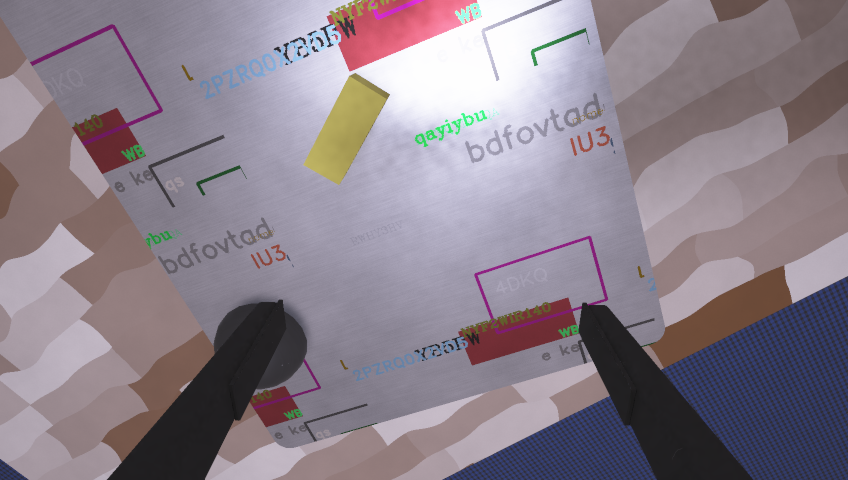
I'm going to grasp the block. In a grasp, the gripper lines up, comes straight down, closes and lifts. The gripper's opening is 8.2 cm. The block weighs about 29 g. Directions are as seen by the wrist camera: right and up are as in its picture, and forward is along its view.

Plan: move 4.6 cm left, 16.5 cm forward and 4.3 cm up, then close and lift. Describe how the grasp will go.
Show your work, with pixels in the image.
Open fingertips: (285, 203) and (418, 204)
Their height above the table: 1.5 cm
Way in: clear.
Between the pads: nothing. They close 0.9 cm to the side of it.
Answer: The fingers miss it, and close on air.

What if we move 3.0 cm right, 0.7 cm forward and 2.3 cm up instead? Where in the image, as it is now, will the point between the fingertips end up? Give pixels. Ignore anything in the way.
(534, 231)

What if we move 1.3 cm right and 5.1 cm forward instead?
(462, 294)

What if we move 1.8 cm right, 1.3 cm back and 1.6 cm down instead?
(505, 387)

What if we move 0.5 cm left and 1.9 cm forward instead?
(414, 306)

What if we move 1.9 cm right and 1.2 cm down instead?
(498, 358)

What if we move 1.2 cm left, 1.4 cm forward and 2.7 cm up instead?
(392, 219)

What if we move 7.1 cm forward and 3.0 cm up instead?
(429, 217)

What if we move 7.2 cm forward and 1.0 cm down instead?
(429, 311)
